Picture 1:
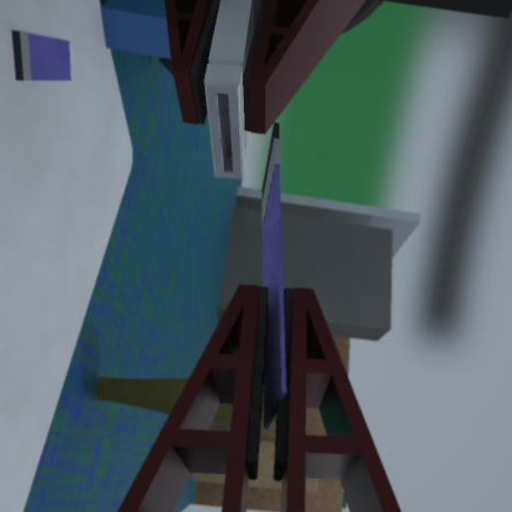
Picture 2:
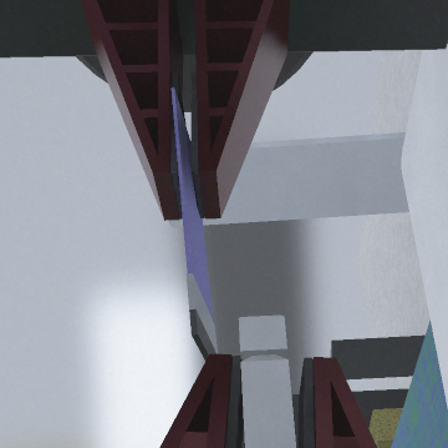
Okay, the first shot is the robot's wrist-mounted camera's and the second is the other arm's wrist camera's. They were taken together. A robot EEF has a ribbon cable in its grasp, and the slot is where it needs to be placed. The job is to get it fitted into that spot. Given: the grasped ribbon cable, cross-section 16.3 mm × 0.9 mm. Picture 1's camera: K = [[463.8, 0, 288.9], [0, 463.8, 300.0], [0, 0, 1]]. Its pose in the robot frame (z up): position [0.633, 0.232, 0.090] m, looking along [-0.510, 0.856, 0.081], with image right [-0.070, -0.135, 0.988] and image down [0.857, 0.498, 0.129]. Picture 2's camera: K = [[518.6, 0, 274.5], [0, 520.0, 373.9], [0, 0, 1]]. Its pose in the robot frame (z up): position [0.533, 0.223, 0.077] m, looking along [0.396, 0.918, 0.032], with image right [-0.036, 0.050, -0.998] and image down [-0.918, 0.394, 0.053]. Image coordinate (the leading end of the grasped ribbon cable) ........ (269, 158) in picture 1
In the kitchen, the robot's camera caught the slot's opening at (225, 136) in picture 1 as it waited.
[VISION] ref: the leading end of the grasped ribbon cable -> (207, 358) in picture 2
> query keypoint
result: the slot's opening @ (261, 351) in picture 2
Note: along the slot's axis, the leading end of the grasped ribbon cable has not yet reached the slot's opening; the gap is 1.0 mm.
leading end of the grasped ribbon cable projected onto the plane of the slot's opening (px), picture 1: (270, 155)
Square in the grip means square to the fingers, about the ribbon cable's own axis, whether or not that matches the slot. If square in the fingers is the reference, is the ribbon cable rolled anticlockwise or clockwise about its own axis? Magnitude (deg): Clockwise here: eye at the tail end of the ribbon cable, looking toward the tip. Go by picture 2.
clockwise, 7°
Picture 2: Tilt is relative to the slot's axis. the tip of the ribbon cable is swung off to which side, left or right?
right
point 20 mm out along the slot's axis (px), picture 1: (212, 222)
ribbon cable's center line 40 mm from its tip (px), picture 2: (187, 159)
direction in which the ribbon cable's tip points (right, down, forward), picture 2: [0.14, 0.91, -0.39]
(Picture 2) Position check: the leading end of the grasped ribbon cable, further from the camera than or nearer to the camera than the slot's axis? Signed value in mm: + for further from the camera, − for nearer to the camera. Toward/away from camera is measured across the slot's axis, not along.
3.8
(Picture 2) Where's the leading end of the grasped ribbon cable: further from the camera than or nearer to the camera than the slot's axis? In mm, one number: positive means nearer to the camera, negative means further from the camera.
-3.8
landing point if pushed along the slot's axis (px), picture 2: (207, 364)
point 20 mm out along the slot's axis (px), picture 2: (253, 239)
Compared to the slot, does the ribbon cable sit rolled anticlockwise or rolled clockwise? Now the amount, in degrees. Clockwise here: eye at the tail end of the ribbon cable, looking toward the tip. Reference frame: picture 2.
clockwise, 7°
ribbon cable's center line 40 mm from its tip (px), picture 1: (273, 355)
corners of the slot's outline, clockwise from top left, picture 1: (217, 94), (227, 95), (232, 172), (224, 171)
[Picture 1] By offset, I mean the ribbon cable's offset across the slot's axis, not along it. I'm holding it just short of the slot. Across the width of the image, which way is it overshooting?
To the right.
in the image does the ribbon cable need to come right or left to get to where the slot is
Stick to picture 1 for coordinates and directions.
left
